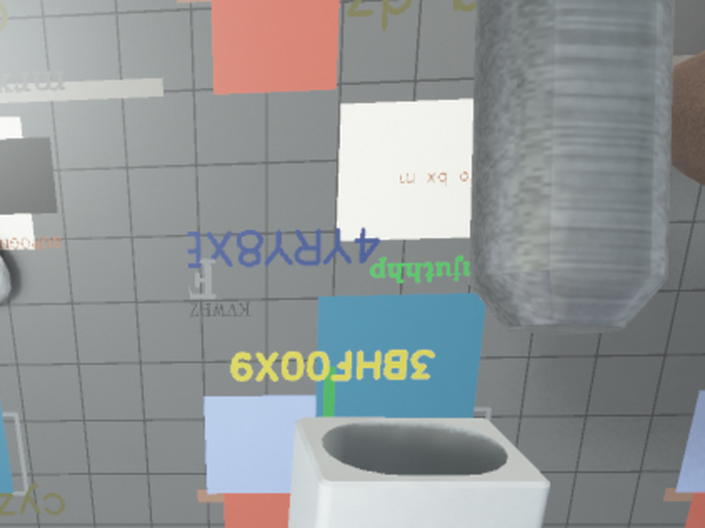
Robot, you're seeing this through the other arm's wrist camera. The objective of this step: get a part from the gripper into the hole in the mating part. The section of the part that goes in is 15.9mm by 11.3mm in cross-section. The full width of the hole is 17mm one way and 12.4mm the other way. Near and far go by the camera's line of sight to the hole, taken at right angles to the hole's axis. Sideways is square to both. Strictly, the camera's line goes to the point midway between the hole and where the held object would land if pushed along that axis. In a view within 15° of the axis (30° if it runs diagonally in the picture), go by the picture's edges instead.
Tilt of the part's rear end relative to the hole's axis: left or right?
Left

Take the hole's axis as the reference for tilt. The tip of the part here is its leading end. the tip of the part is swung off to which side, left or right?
right

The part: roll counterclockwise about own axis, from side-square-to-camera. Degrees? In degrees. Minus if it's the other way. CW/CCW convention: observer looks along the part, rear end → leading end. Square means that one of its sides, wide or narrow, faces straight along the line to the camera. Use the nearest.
28

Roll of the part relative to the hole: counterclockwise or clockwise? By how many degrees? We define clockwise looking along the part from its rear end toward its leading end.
Counterclockwise, 1°

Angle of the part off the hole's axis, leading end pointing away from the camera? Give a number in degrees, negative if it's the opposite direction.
-21

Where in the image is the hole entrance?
(413, 446)

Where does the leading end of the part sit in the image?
(563, 329)

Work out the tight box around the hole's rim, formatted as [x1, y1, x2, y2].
[322, 421, 507, 475]

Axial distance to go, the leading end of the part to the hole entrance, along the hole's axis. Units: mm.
12 mm

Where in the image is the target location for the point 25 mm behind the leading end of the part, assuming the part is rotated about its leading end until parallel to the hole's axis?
(625, 5)

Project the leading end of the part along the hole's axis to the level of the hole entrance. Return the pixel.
(539, 457)

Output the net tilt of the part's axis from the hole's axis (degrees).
22°
